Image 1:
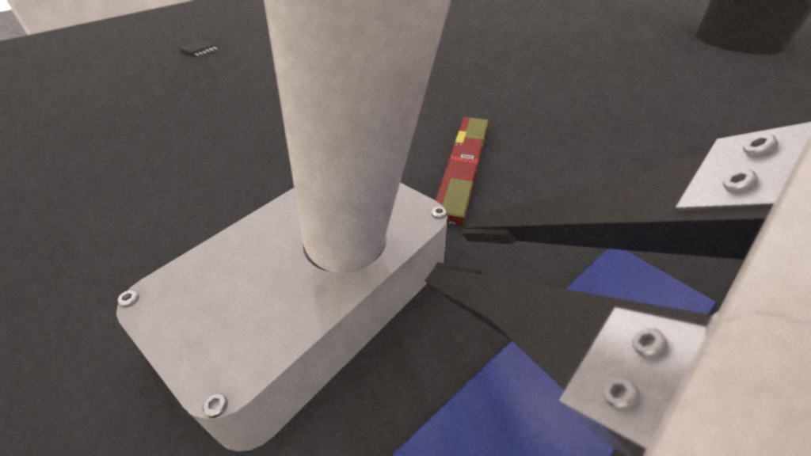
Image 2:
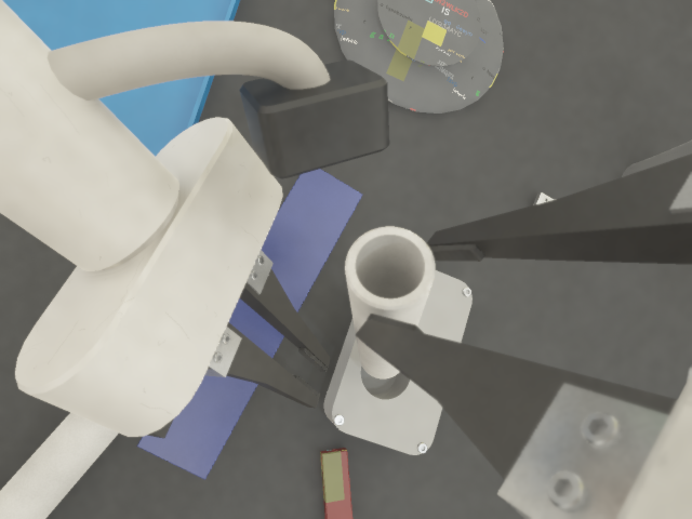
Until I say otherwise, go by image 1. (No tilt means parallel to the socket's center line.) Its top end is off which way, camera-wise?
Toward the camera.

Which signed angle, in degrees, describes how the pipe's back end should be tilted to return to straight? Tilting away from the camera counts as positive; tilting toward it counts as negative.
+20.9°

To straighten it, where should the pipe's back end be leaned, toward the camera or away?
It should be leaned away from the camera.

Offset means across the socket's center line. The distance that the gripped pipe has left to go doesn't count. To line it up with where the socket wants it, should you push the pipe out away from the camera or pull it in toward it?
Push out

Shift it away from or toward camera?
Away

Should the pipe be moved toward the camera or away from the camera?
away from the camera

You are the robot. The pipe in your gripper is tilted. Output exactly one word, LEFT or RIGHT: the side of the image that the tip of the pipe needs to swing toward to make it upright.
RIGHT
